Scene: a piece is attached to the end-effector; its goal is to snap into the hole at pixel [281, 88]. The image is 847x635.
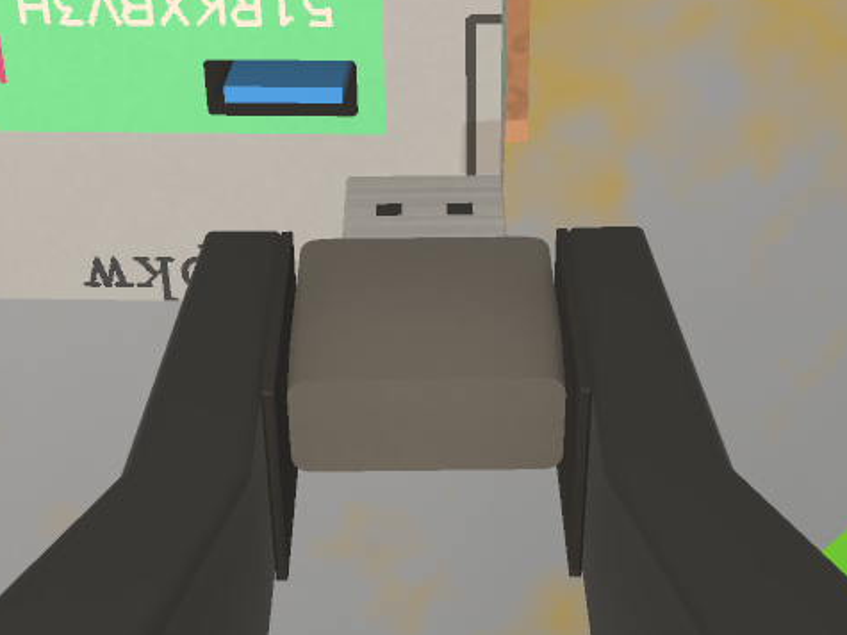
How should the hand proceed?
Tilt the piece's rear end 4° left, pivoting on its tip. Move the piece 13 mm left and 3 mm towards the camera. Then push it straight in.

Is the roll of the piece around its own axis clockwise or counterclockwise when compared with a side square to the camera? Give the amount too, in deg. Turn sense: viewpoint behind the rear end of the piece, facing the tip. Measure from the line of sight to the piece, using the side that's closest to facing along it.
0°
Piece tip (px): [424, 200]
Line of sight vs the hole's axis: 23°
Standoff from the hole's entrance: 8 mm
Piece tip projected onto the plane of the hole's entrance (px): [429, 158]
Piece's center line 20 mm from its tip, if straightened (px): [408, 329]
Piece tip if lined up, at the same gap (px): [268, 127]
